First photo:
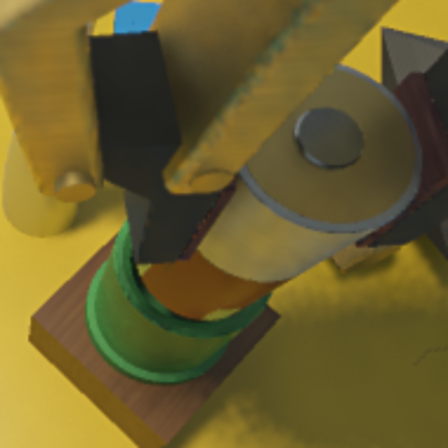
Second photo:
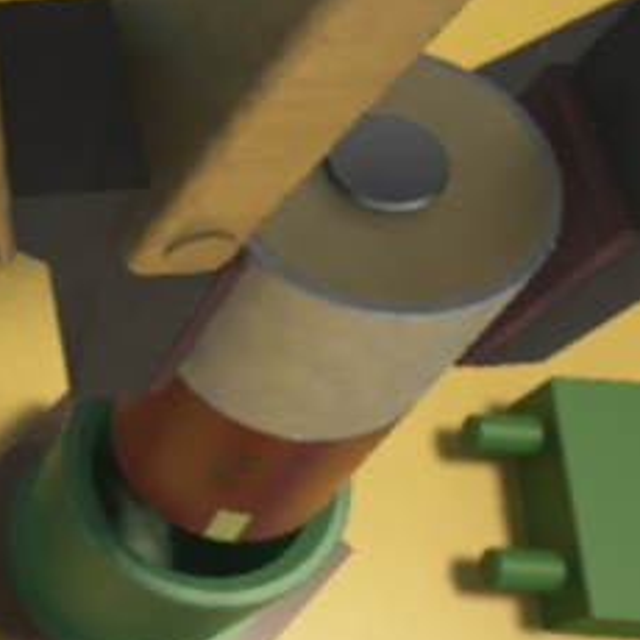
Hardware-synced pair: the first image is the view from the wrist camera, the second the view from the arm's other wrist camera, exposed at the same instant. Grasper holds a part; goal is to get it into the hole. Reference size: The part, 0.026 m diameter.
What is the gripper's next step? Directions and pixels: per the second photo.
Tilt the part's tail end 3.2° right and 4.2° toward the bottom of the picture, pivoting on its tip. Shift the part 0.8 mm left and 1.9 mm toward the bottom of the picture. Then push it straight in.
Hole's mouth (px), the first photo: (194, 260)
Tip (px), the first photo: (199, 258)
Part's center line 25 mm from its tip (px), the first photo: (248, 212)
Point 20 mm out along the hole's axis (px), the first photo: (222, 220)
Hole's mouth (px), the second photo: (206, 466)
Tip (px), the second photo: (225, 434)
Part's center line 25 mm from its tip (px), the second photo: (287, 328)
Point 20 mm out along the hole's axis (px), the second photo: (262, 405)
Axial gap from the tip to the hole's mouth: 5.8 mm
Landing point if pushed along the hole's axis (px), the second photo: (210, 451)
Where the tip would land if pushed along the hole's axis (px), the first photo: (191, 268)
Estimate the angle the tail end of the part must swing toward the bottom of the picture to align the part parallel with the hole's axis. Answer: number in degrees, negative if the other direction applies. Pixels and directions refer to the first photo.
-4.2
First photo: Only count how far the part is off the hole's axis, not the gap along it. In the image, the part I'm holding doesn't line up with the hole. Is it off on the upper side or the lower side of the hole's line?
lower
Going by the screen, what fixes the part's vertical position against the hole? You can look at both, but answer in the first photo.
Bring it higher
